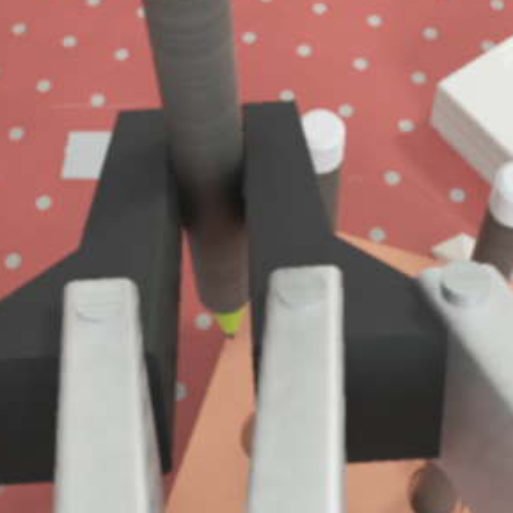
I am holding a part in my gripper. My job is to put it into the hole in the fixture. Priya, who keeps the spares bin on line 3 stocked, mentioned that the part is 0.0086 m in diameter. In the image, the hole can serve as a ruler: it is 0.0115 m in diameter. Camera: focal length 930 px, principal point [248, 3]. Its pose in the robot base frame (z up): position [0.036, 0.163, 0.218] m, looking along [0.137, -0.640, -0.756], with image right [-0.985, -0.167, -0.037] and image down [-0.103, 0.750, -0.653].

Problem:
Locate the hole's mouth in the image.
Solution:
[266, 436]

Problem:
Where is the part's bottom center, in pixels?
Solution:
[231, 337]

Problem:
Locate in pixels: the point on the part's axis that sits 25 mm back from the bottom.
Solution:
[222, 272]

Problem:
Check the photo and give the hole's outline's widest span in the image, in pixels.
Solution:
57

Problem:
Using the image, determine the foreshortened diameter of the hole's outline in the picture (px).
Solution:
54

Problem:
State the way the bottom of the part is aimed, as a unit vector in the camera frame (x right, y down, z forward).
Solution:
[0.04, 0.65, 0.76]

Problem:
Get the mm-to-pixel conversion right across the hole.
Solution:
4.7

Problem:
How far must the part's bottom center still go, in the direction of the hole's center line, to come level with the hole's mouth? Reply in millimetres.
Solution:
56.7 mm

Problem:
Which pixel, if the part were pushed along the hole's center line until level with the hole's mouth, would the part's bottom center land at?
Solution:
[244, 439]

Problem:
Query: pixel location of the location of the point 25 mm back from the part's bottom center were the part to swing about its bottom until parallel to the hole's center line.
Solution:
[222, 272]

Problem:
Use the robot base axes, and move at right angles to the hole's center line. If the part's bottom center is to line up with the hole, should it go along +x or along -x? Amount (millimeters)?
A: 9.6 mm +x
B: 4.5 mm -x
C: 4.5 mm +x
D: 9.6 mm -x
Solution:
B

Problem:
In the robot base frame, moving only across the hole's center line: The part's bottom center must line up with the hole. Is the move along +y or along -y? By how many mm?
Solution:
1.4 mm -y

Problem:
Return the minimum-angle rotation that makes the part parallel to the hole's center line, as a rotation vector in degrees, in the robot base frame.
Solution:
[0, 0, 0]

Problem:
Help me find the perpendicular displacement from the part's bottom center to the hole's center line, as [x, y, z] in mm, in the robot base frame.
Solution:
[-4.5, -1.4, 0.0]
